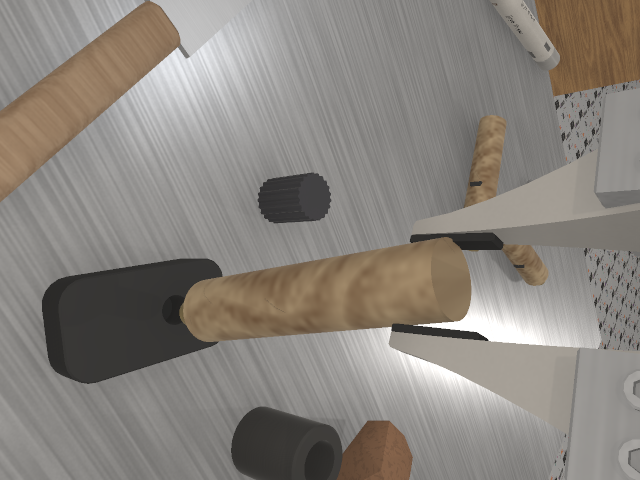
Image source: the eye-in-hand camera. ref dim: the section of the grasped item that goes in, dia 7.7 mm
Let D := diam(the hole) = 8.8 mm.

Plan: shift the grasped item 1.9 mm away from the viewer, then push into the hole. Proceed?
No. That move goes the wrong way. Tilt the grasped item's rear end 9 degrees toward the bottom of the picture, pivoting on its tip. Move the grasped item 1.9 mm toward the viewer. Then guide it straight in.
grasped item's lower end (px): (190, 313)
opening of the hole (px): (175, 309)
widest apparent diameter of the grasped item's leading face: 27 px
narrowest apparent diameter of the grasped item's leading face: 22 px
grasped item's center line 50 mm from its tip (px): (320, 295)
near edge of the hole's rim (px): (162, 308)
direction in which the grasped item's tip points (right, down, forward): [-0.75, 0.17, 0.64]
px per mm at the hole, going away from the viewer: 3.0
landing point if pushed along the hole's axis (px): (180, 311)
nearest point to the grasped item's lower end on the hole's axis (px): (184, 311)
